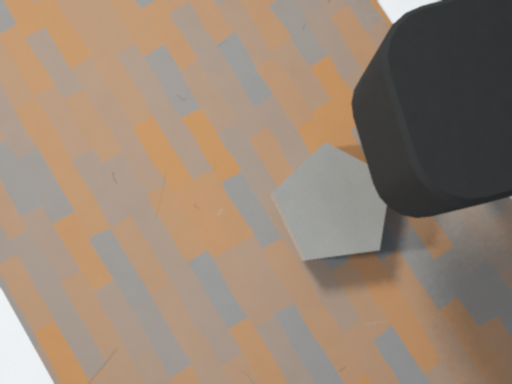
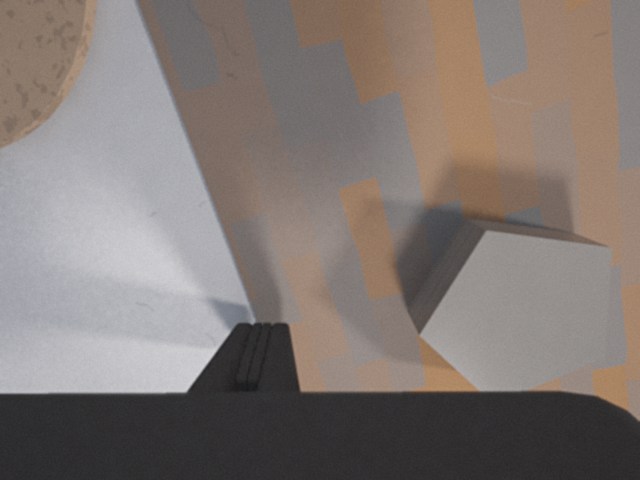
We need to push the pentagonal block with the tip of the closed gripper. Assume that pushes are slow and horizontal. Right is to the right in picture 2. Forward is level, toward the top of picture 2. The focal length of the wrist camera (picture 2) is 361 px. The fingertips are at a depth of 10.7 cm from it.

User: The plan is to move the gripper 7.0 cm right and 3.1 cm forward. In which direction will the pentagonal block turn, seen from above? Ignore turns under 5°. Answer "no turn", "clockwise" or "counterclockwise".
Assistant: clockwise
